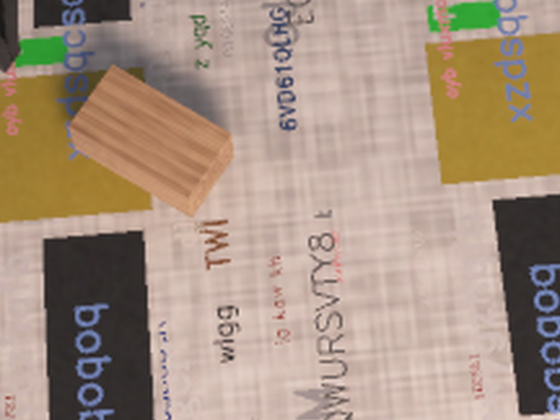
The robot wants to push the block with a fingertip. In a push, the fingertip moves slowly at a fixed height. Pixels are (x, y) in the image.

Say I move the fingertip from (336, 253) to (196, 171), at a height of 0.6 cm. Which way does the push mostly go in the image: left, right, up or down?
left

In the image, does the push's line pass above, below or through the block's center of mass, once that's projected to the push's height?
Through it

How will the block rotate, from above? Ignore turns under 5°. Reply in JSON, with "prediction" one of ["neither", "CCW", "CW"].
{"prediction": "neither"}
